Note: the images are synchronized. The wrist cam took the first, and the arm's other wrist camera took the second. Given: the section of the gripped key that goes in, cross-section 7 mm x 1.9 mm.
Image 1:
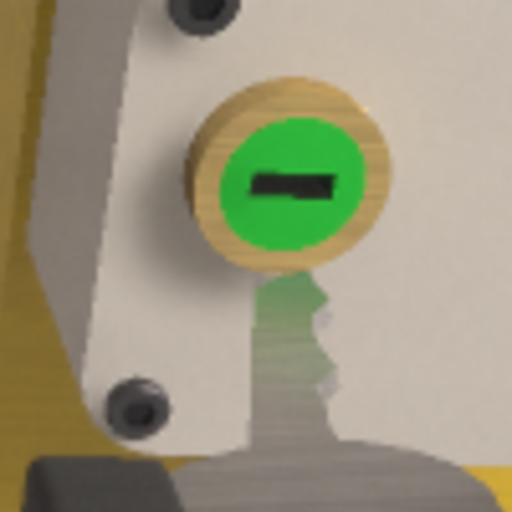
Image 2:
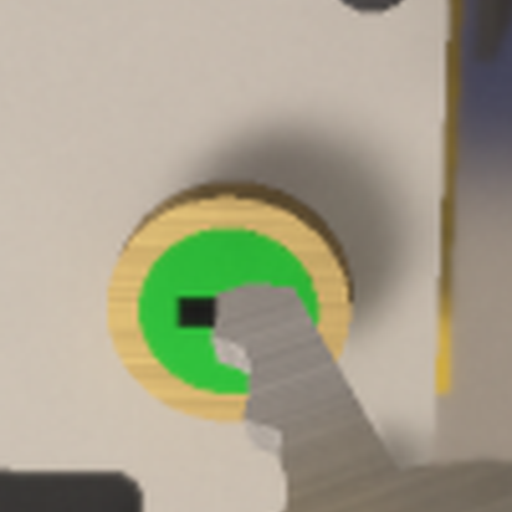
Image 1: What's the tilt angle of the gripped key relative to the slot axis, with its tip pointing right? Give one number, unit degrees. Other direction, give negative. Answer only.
15.2

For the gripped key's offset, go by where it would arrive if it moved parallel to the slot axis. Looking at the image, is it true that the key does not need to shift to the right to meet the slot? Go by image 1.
No

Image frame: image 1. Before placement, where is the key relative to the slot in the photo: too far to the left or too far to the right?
It's too far to the left.

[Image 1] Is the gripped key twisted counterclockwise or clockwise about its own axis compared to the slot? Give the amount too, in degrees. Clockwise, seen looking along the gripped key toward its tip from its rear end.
counterclockwise, 15.2 degrees

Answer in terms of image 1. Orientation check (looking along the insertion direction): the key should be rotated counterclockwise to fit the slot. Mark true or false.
False

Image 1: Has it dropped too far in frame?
Yes

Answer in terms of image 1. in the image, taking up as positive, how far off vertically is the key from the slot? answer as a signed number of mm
-4.7 mm
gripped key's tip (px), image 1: [297, 282]
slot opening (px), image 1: [292, 185]
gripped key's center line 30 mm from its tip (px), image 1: [301, 453]
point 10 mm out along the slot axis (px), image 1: [325, 232]
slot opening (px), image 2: [229, 312]
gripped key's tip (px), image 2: [237, 300]
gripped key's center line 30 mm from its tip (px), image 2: [338, 506]
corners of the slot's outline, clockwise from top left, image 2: [176, 295], [281, 297], [281, 328], [177, 326]
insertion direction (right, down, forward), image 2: [-0.10, -0.28, 0.95]
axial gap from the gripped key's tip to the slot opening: 10.0 mm
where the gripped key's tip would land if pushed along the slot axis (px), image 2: [250, 250]
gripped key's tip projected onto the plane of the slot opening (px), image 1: [266, 233]
